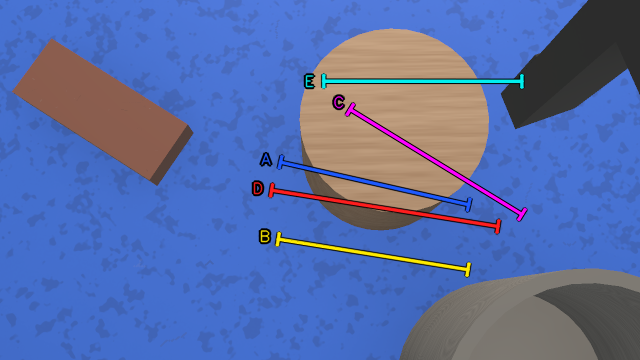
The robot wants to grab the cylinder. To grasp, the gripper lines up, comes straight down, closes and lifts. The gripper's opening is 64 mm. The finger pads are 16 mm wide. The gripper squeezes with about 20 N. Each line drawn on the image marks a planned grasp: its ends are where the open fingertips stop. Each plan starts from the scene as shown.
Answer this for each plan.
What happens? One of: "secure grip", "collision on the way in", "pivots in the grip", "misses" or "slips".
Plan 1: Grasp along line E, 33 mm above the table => collision on the way in
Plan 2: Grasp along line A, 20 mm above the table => secure grip
